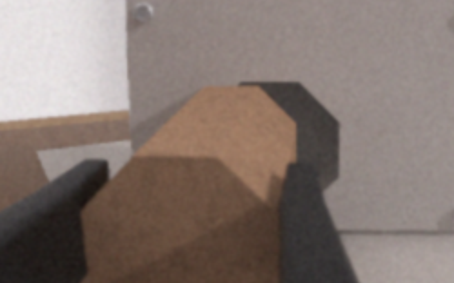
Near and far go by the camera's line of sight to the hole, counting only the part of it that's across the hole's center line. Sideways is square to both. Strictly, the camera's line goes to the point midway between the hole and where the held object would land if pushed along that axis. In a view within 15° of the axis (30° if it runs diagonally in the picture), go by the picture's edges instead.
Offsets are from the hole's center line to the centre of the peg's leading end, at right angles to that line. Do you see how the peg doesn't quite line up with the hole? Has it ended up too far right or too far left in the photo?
It's ended up too far left.

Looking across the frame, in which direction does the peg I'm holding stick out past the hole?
To the left.
